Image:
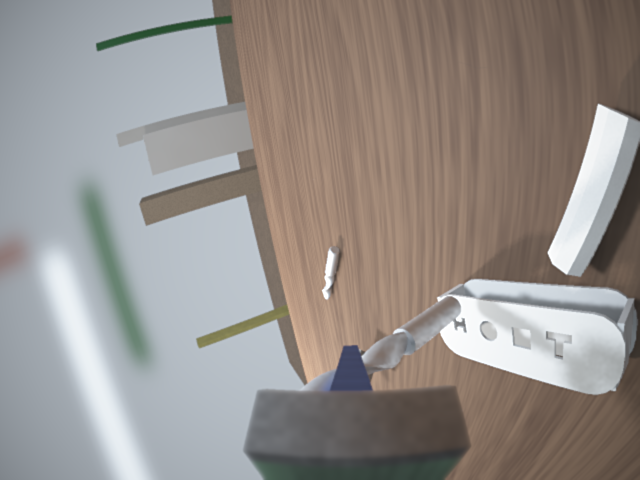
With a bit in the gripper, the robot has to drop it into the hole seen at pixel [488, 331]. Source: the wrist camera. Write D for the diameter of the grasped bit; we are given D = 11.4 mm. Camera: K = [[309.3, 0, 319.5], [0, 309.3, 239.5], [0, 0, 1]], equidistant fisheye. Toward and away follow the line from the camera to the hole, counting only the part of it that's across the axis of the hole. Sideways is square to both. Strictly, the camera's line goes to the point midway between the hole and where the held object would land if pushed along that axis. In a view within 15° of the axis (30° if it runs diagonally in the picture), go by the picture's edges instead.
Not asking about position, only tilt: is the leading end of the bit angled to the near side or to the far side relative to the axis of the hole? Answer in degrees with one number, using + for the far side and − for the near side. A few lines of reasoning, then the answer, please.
If it were straight, the bit would be seen about 51° from end-on
It's seen about 37° from end-on
Its back end leans 51 - 37 = 14° to the near side, so its leading end points to the far side
Final answer: 14
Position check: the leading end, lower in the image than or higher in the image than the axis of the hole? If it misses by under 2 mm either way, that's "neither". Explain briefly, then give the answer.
Leading end at x=452, y=306, hole at x=488, y=331
Gap along the axis ≈ 13.8 mm
Pushed straight in, it lands at x=470, y=294
Its miss has a component of 40.4 px toward the top of the picture
Scale that way ≈ 1.95 px/mm
Offset = 40.4 / 1.95 = 20.7 mm
Final answer: higher
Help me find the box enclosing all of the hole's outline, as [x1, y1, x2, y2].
[479, 320, 497, 341]
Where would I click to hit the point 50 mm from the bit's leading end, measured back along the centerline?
x=383, y=355
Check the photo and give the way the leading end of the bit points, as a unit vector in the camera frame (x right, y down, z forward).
[0.78, -0.21, 0.59]
